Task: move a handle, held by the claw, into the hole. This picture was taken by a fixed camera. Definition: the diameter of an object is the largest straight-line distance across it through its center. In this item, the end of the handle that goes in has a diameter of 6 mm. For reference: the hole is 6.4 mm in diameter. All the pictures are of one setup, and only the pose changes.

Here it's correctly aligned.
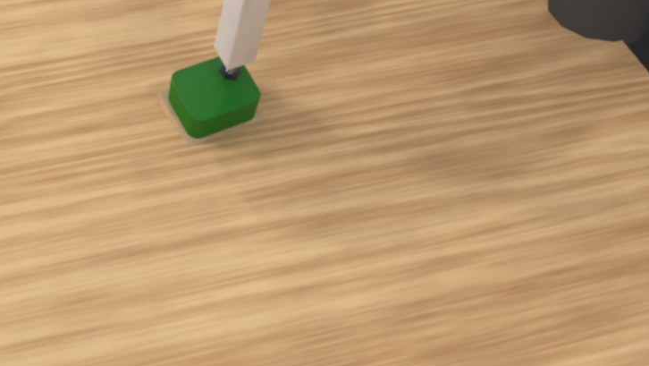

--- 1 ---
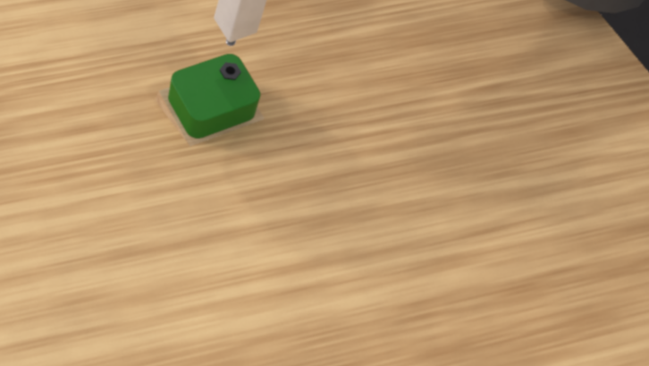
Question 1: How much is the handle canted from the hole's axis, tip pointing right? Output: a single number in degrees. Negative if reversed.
-2

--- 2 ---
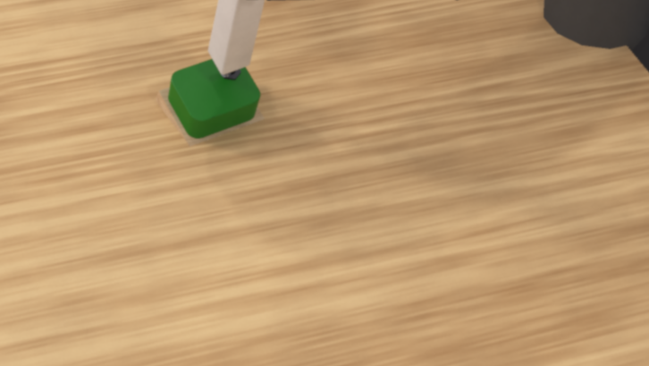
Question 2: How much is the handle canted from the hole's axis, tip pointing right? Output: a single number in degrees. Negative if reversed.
0

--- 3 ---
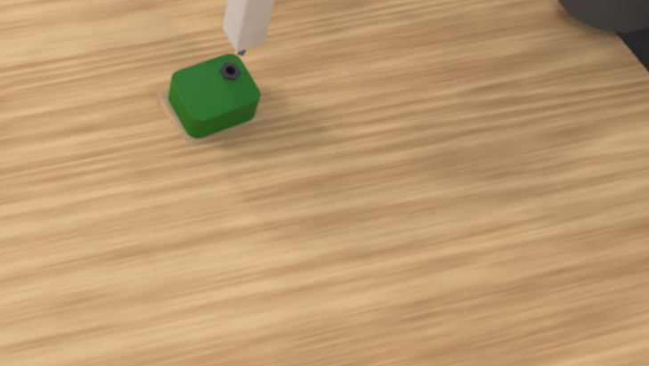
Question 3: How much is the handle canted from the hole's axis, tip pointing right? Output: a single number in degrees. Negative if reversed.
2

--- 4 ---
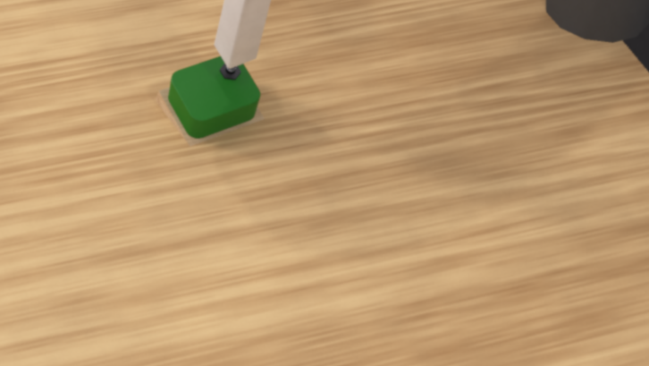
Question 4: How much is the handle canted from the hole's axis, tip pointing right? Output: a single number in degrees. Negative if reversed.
0

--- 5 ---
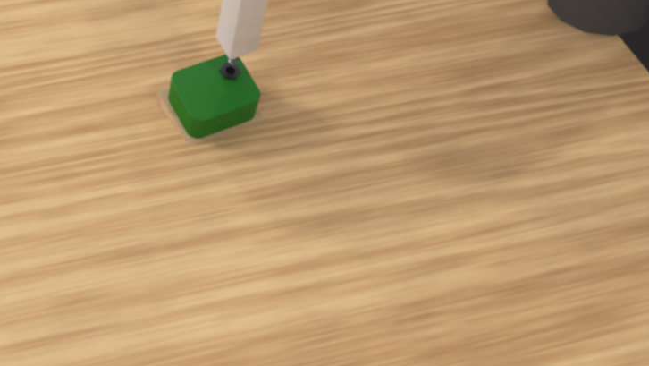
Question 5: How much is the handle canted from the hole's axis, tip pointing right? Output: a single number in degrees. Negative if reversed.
1
